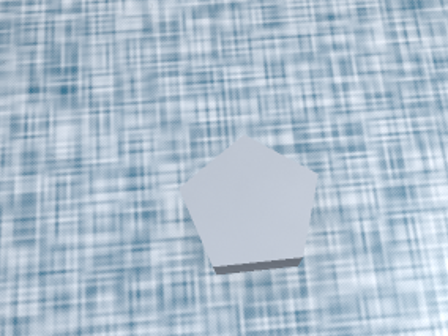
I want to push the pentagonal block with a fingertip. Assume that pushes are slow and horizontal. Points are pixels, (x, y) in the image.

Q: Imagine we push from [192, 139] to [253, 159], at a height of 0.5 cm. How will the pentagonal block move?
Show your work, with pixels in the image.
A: In the image, it goes mostly right.
The center of mass is at [251, 210].
The push's line passes above the center of mass.
Pushing right, above the center of mass, turns it clockwise.
Answer: It slides, and turns clockwise by about 35° (seen from above).
